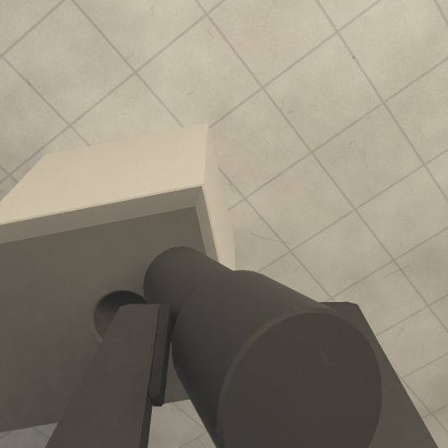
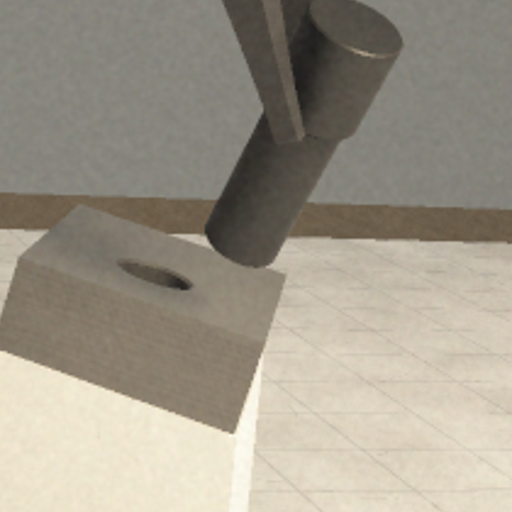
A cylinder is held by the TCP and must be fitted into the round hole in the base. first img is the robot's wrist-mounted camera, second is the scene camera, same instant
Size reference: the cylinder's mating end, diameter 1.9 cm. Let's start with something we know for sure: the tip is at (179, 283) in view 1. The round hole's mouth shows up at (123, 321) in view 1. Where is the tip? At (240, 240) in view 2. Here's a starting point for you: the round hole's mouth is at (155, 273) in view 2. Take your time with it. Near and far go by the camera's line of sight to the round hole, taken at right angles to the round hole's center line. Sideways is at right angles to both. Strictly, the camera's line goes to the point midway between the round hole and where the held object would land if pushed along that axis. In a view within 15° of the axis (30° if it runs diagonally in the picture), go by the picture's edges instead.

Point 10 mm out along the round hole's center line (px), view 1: (114, 340)
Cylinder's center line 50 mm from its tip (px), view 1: (254, 354)
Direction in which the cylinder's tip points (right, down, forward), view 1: [-0.35, 0.06, 0.93]
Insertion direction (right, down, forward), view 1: [0.00, -0.17, 0.99]
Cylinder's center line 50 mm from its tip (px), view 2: (325, 81)
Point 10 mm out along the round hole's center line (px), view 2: (166, 238)
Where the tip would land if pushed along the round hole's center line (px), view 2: (214, 319)
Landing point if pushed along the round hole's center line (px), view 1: (188, 250)
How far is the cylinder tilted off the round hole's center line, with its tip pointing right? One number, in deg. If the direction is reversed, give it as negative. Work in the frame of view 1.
-15
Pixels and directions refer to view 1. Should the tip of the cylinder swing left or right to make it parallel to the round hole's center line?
Right
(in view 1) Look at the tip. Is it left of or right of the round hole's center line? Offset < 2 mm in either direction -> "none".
Right
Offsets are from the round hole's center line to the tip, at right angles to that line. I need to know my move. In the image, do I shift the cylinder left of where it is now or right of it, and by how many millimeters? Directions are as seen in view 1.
Left of it, 11 mm
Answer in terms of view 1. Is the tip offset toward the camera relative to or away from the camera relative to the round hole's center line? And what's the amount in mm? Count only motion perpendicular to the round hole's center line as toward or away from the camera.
Toward, 30 mm
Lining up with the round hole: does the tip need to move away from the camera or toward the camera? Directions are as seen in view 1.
Away
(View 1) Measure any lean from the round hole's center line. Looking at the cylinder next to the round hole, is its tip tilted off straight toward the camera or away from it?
Its tip is tilted off away from the camera.
